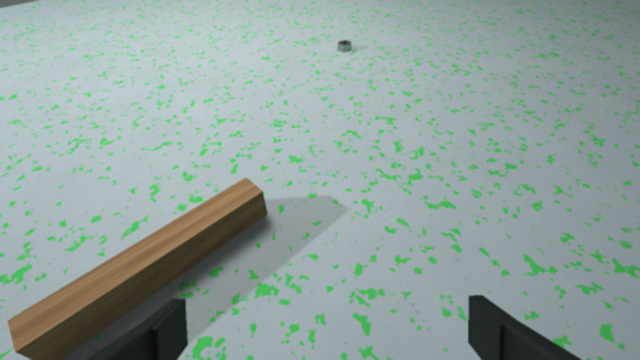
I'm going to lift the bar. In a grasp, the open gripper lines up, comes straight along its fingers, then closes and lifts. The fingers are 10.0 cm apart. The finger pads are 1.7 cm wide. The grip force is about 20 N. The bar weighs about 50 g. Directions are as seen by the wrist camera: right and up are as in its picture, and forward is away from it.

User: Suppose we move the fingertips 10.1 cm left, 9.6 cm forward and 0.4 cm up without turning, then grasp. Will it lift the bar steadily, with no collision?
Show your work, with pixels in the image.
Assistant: Open fingertips: (97, 249) and (246, 247)
Their height above the table: 1.3 cm
Way in: clear.
The fingers overlap it by 3.1 cm from their tips.
Width at the pads: 5.6 cm
Once gripped, the pads press on it head-on.
Weight: about 50 g
Center of mass: (163, 256)
The pads can hold that.
Answer: Yes.

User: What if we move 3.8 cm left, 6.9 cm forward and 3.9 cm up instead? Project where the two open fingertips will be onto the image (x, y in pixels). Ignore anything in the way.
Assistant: (173, 201) and (345, 198)

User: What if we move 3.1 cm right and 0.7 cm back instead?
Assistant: (270, 331) and (570, 328)

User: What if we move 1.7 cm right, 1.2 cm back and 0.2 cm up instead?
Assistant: (224, 333) and (541, 330)

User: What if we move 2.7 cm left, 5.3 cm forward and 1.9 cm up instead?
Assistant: (179, 239) and (368, 236)
